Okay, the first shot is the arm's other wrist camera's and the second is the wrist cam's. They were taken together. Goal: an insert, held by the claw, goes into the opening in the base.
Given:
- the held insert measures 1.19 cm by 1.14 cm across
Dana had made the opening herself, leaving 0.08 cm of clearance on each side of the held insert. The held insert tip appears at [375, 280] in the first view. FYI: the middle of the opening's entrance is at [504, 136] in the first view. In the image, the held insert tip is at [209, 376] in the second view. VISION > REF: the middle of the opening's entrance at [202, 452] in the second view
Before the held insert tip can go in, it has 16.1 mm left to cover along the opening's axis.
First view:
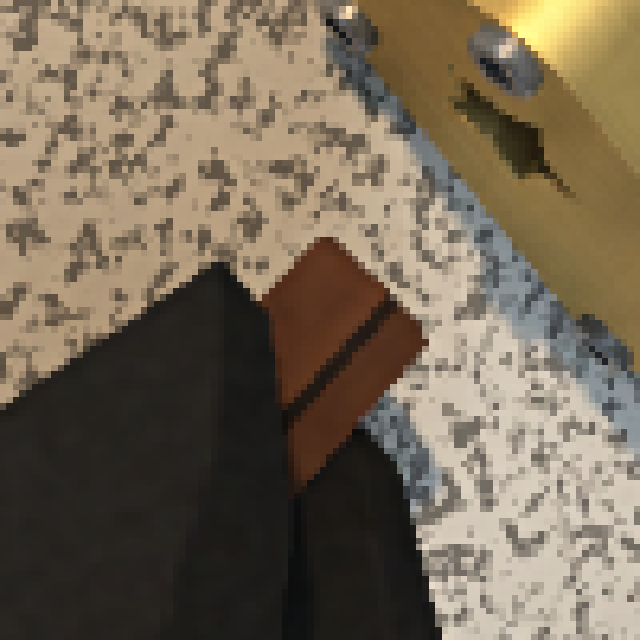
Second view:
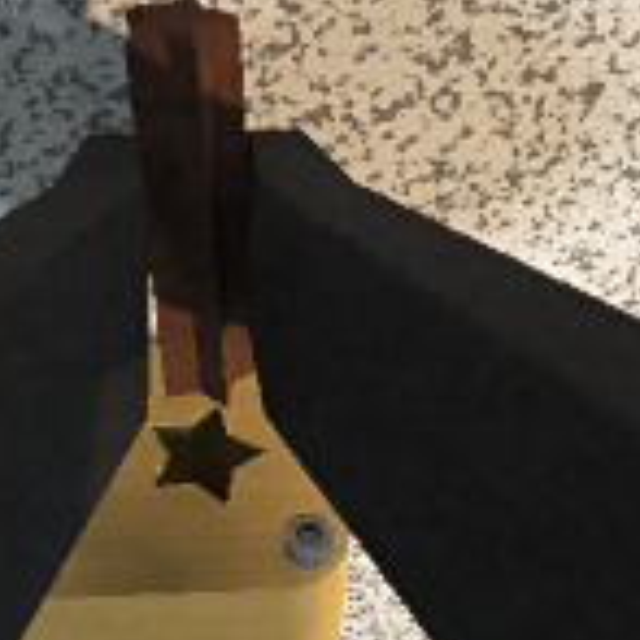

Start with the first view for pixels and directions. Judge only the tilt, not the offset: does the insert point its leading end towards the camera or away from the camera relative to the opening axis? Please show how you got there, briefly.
If it were straight, the insert would be seen about 80° from end-on
It's seen about 87° from end-on
Its rear end leans 87 - 80 = 7° away from the camera, so its leading end points towards the camera
Final answer: towards
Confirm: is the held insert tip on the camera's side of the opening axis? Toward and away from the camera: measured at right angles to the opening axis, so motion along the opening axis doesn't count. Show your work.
The first view: leading end at [375, 280], opening at [504, 136]
The second view: leading end at [209, 376], opening at [202, 452]
Let g be the gap along the axis, d the offset away from the first view's camera, and s the offset to the right in the first view
s ≈ 0.2 mm
In the first view it looks 15.0 mm out along the axis: 0.96 g + 0.27 d = 15.0
In the second view it looks 0.7 mm across the axis (right is positive): -0.54 d - 0.84 s = 0.7
Solving: g = 16.1 mm, d = -1.6 mm
Final answer: yes
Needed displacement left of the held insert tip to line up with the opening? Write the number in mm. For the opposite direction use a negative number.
0.2
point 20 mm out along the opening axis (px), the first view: [337, 317]
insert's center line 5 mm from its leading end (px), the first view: [331, 328]
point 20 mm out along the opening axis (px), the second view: [202, 344]
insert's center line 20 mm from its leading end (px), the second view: [196, 241]
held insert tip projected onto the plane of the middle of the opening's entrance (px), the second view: [208, 461]
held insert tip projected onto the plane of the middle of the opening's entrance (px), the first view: [509, 134]
